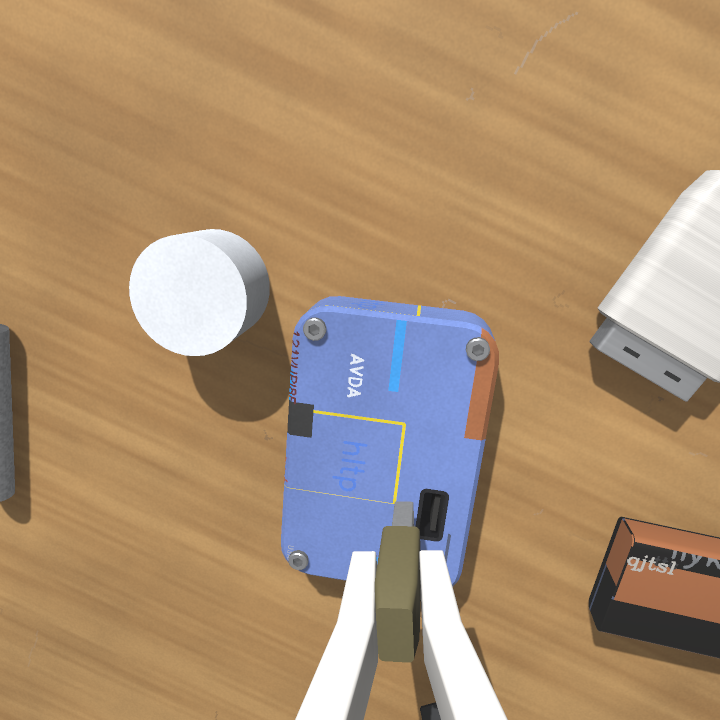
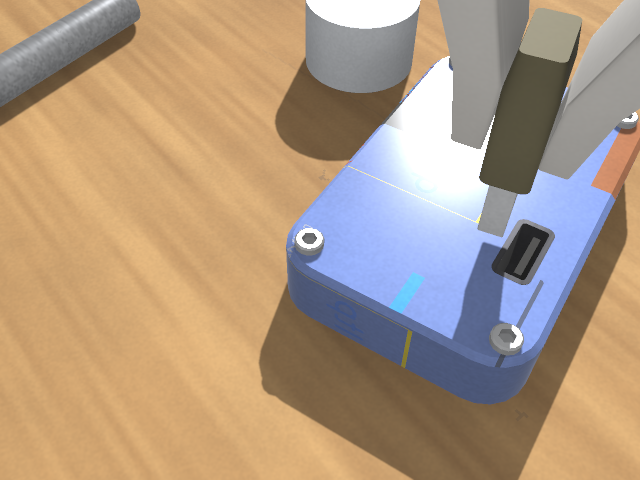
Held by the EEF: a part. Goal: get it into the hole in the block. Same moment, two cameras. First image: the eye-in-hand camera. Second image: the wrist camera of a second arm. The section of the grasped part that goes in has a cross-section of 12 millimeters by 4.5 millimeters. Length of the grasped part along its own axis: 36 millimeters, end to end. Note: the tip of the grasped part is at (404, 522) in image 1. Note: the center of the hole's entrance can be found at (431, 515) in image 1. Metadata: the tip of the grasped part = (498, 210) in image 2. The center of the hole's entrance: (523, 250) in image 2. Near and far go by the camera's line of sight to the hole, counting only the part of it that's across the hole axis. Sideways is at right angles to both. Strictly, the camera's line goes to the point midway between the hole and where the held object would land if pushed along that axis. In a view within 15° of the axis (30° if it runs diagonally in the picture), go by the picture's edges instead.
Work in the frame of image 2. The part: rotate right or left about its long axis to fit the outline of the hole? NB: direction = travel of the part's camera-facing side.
Left
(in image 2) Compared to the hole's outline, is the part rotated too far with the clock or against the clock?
against
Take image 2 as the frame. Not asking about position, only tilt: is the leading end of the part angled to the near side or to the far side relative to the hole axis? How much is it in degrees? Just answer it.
0°
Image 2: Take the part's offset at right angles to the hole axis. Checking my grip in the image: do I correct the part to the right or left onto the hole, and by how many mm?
Right, 6 mm
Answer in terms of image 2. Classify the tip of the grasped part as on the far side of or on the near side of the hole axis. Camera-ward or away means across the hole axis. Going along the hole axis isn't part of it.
Far side
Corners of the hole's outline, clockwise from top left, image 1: (424, 491), (445, 495), (438, 538), (418, 535)
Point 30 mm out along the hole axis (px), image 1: (430, 598)
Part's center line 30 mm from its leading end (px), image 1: (397, 612)
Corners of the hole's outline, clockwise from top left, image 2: (523, 222), (550, 234), (524, 281), (496, 268)
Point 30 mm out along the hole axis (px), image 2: (571, 121)
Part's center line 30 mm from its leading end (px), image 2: (540, 69)
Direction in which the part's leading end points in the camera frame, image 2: [0.00, 0.64, 0.77]
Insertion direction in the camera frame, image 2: [0.00, 0.64, 0.77]
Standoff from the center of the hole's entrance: 0.006 m
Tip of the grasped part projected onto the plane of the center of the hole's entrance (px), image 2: (491, 233)
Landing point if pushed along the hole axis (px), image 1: (406, 509)
